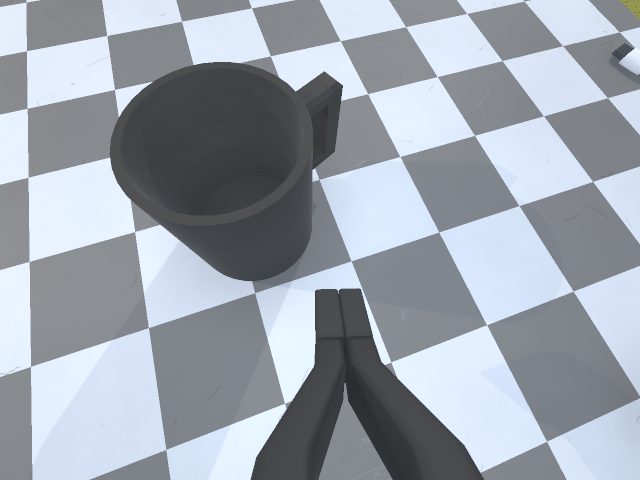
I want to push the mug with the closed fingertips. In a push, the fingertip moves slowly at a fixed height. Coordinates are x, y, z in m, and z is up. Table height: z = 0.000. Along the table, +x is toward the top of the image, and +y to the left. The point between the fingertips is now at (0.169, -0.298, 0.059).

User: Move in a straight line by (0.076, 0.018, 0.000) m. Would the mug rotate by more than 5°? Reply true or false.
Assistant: true

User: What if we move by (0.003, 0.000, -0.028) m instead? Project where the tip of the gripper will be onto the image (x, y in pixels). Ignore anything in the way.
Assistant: (331, 312)

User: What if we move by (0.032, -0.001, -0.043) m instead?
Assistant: (331, 260)

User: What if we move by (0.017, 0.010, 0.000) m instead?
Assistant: (311, 266)

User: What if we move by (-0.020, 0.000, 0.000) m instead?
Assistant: (338, 372)

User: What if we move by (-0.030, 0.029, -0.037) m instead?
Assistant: (266, 388)

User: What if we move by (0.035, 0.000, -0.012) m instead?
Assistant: (333, 235)
